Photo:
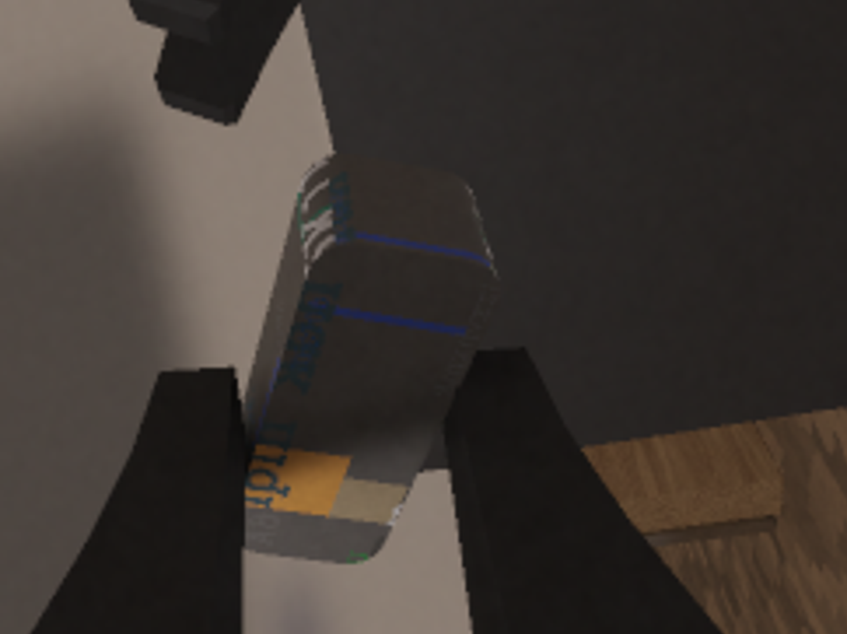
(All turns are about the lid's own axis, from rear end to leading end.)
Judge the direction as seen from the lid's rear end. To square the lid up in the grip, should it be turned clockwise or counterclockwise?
Counterclockwise
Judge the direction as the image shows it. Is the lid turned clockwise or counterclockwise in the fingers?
Clockwise
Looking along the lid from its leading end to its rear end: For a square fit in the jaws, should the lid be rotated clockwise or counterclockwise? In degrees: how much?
Clockwise, 17.6°
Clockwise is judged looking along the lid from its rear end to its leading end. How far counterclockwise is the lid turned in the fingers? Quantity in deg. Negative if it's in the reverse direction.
-17.6
